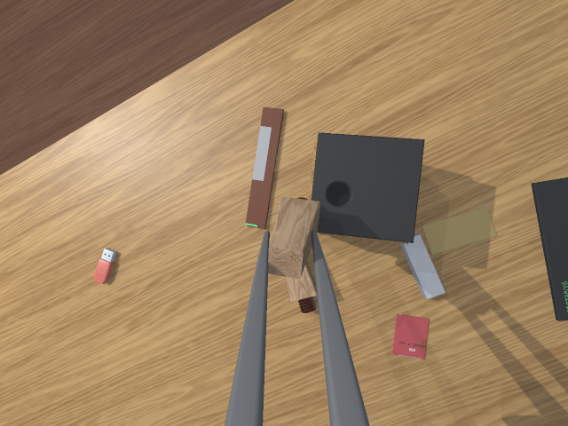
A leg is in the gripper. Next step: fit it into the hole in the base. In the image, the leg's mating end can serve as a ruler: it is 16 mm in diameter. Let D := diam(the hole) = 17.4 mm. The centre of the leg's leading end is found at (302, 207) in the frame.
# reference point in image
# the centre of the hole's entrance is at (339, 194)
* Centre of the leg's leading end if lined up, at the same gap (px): (339, 193)
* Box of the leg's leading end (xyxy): [291, 197, 312, 216]
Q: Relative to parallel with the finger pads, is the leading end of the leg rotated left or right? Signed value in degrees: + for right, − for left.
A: +11.2
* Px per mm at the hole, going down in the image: 1.4
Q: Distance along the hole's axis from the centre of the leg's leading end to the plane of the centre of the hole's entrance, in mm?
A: Unclear when looking along the axis: probably 0 to 16 mm. A look from the side would settle it.
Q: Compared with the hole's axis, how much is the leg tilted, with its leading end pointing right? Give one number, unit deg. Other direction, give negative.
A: +4.2
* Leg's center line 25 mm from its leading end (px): (296, 223)
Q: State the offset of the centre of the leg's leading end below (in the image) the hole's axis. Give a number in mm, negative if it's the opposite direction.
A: +9.4
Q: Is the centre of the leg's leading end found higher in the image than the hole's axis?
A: No
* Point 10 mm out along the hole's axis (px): (340, 193)
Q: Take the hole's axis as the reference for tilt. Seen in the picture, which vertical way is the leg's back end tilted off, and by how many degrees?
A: Down, 25.5°
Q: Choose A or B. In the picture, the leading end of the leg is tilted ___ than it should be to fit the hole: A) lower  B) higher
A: B
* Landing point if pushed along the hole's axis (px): (302, 207)
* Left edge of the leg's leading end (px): (291, 206)
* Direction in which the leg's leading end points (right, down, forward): [0.19, -0.43, 0.88]
